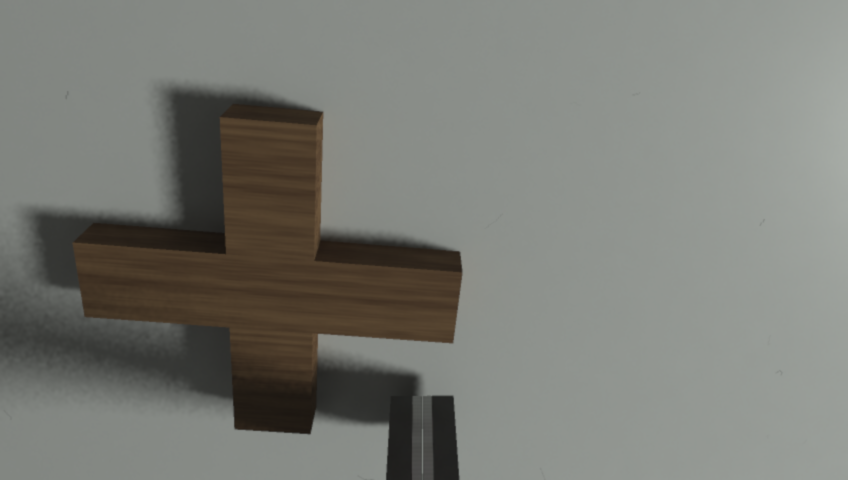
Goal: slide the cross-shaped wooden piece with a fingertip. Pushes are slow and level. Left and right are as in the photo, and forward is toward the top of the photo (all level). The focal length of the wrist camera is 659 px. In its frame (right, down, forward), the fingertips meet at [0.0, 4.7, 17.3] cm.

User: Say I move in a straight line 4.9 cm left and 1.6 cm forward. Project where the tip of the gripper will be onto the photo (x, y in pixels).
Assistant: [228, 371]

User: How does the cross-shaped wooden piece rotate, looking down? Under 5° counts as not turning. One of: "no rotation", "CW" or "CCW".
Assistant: CW
